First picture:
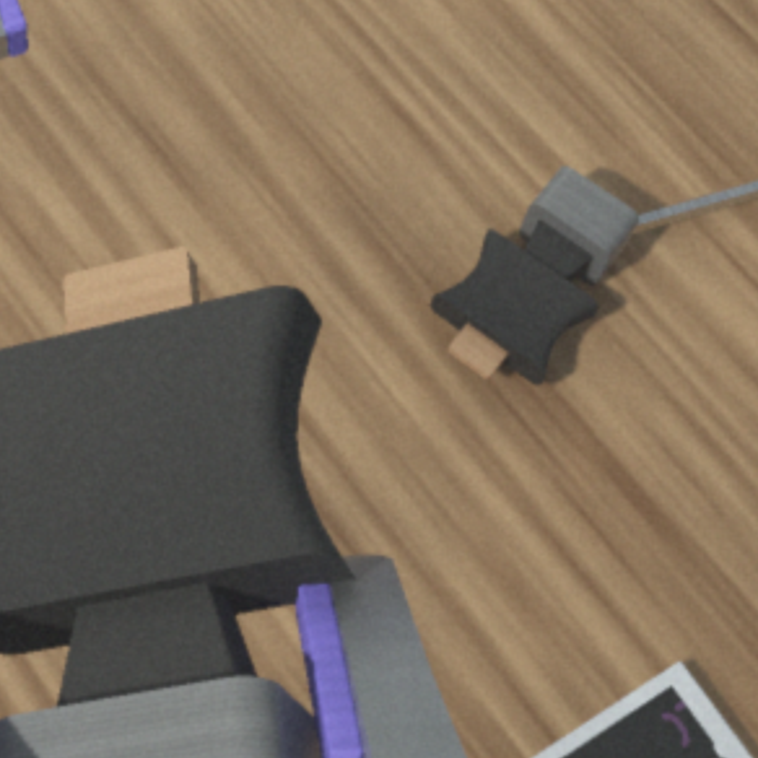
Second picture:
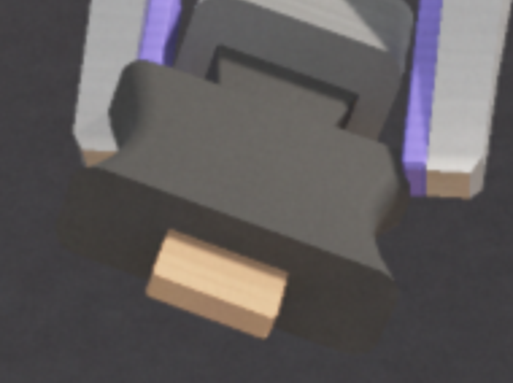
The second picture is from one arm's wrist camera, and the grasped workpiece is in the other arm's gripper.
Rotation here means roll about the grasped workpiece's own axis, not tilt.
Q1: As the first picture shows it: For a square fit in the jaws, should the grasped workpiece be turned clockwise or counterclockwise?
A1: Clockwise
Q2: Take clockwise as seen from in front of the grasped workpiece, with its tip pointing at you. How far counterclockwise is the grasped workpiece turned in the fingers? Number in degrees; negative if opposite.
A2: -19
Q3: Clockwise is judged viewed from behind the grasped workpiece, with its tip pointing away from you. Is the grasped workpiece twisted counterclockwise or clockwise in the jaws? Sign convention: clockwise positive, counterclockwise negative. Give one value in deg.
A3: -19
